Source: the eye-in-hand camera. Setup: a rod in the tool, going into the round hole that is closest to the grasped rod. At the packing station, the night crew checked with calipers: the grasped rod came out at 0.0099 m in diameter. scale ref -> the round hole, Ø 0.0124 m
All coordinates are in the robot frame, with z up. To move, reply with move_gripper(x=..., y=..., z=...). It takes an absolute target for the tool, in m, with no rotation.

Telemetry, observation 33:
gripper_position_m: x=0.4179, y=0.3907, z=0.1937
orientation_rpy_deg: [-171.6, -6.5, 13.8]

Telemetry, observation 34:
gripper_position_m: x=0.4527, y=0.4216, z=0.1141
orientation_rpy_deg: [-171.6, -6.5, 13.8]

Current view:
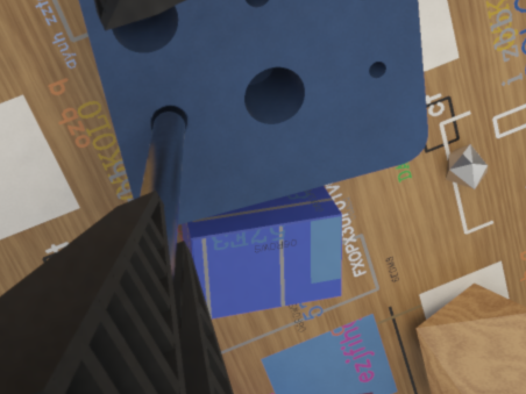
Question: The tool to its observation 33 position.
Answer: move_gripper(x=0.4179, y=0.3907, z=0.1937)
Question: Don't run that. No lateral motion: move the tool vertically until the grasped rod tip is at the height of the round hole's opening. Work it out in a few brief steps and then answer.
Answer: Now at x=0.4527, y=0.4216, z=0.1141
Move by x=0.0000, y=0.0000, z=-0.0085
x: 0.4527 + 0.0000 = 0.4527
y: 0.4216 + 0.0000 = 0.4216
z: 0.1141 - 0.0085 = 0.1056
Answer: move_gripper(x=0.4527, y=0.4216, z=0.1056)
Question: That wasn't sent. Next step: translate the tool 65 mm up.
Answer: move_gripper(x=0.4527, y=0.4216, z=0.1791)
